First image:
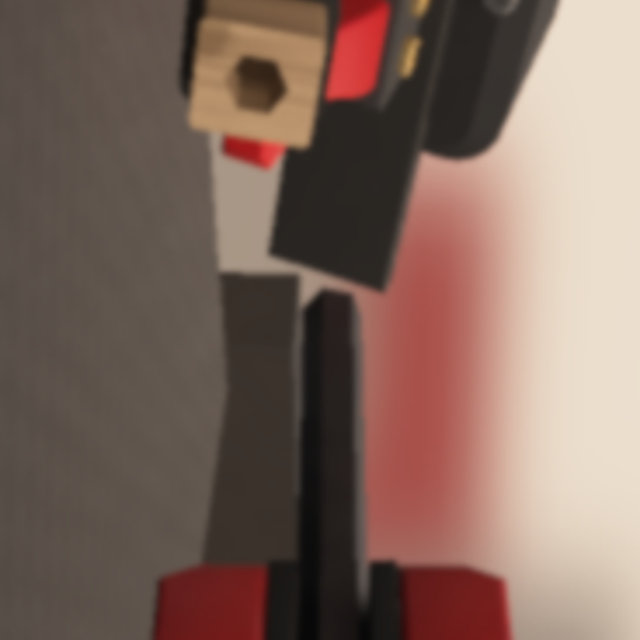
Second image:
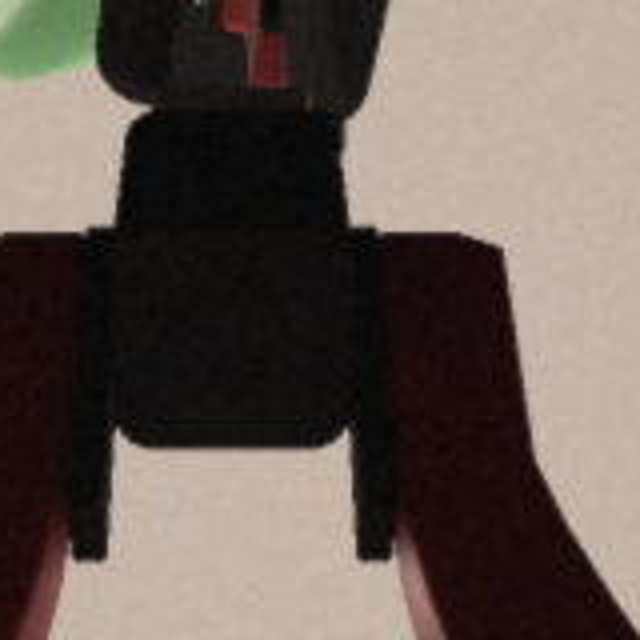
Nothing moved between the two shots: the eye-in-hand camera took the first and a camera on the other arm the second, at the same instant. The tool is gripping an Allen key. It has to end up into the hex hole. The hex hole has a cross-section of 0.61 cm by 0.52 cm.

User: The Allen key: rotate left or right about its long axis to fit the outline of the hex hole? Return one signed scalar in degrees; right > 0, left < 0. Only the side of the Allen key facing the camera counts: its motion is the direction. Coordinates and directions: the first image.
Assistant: -2

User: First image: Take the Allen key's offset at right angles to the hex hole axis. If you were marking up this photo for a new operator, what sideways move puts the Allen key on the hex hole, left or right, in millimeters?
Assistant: Left, 7.4 mm

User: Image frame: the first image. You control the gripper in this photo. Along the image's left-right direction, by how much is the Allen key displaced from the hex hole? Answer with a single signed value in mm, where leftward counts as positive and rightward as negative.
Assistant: -7.4 mm

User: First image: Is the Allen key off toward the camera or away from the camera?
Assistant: away from the camera

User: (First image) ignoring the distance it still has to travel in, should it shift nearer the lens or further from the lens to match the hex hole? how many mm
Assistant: nearer the lens, 8.1 mm
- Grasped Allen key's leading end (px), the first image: [332, 310]
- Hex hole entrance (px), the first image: [256, 85]
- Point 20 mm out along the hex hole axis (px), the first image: [248, 199]
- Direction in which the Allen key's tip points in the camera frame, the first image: [-0.03, -0.75, 0.66]
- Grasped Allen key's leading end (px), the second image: [318, 137]
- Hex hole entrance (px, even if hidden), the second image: [232, 164]
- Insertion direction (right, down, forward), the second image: [0.00, 0.53, -0.85]
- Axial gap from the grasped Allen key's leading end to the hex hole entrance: 23.3 mm
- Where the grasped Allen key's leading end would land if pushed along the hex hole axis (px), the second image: [332, 272]
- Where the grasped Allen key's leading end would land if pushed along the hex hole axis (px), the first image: [332, 171]

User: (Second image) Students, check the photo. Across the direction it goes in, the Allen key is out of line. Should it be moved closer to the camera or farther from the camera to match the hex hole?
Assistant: Closer

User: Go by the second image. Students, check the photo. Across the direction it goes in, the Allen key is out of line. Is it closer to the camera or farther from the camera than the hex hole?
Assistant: Farther
